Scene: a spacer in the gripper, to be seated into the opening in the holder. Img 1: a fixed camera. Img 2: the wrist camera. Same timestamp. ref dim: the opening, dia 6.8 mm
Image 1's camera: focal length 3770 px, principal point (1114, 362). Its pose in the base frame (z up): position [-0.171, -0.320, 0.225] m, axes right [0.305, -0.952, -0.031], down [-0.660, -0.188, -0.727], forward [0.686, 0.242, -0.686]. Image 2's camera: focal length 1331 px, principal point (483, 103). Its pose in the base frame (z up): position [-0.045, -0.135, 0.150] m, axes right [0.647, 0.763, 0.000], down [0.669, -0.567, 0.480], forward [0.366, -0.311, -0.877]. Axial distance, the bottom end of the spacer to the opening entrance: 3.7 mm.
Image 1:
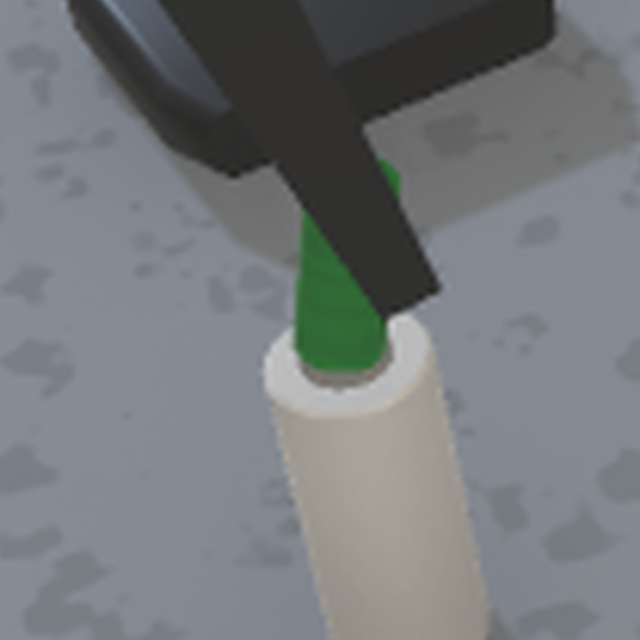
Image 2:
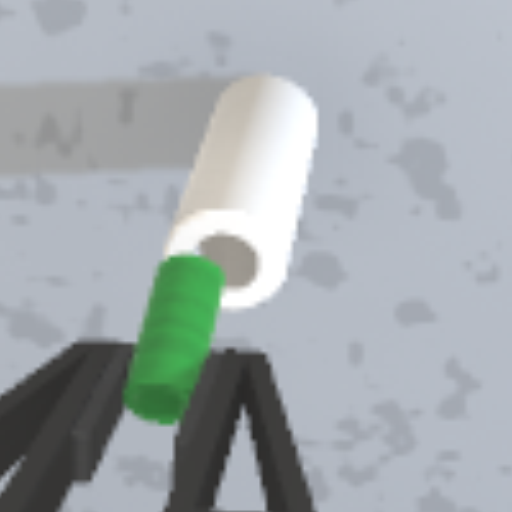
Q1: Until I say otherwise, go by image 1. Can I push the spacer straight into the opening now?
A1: No. Swing the spacer's rear end 14 degrees left and 2 degrees towards the camera, pivoting on its tip. Shift the spacer 2.7 mm away from the camera. Then slide it straight in.
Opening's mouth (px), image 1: (347, 356)
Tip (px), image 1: (339, 344)
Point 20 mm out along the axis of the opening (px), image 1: (296, 140)
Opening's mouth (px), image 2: (225, 262)
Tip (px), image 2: (190, 276)
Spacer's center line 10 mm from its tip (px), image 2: (169, 362)
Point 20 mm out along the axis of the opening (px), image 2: (184, 400)
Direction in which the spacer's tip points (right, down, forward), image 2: [0.03, -0.67, 0.74]
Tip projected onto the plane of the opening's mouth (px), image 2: (198, 254)
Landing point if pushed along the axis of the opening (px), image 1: (348, 382)
